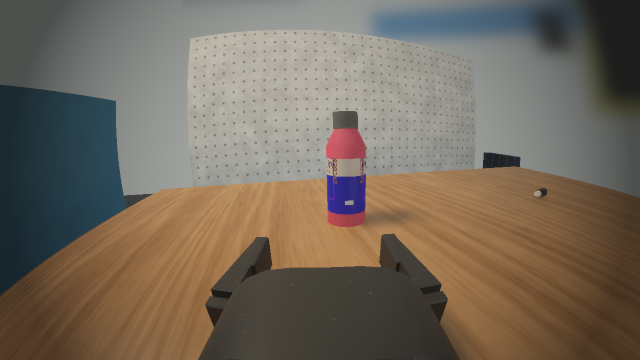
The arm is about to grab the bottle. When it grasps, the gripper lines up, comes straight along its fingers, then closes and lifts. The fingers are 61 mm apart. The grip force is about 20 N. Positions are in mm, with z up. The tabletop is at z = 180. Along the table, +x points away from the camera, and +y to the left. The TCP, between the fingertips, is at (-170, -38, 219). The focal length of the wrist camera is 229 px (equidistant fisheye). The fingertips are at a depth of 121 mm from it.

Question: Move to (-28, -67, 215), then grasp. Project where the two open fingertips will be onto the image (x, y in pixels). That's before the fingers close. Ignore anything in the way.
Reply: (321, 193) and (374, 192)

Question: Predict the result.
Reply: It's held firmly, and lifts cleanly.

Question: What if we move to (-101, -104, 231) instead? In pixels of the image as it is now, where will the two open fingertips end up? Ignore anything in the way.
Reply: (365, 195) and (431, 193)

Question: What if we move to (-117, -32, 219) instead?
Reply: (276, 218) and (355, 216)

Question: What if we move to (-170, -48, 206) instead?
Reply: (290, 271) and (395, 267)

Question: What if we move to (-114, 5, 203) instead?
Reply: (236, 234) and (308, 235)
